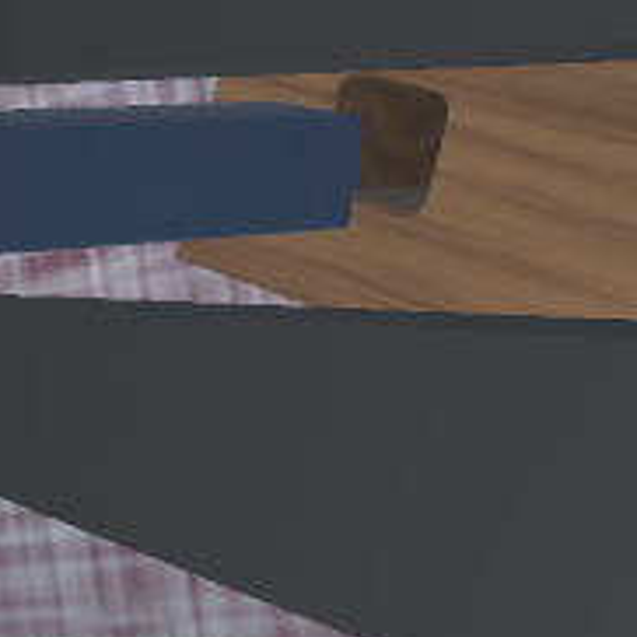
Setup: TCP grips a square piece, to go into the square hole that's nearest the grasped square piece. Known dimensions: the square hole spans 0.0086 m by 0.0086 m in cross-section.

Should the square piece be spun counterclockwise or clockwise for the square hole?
Clockwise

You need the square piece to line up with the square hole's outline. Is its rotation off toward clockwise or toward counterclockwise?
It's off toward counterclockwise.

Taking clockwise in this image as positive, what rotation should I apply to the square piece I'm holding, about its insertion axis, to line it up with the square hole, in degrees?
+5.5°

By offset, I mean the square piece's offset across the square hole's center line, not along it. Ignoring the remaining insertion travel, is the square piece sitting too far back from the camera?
No.

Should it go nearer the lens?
No

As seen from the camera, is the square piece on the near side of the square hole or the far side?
near

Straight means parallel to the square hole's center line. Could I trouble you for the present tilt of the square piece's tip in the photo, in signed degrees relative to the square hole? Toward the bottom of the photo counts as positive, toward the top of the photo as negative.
-2.3°

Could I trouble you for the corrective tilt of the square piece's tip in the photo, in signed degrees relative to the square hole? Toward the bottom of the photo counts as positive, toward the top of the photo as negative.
+2.3°

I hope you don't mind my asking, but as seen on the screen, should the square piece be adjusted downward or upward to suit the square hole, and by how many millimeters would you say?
Upward, 1.7 mm

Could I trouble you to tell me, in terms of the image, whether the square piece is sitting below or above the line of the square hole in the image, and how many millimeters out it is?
Below, 1.7 mm

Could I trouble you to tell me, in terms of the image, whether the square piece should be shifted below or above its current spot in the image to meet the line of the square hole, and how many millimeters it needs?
Above, 1.7 mm
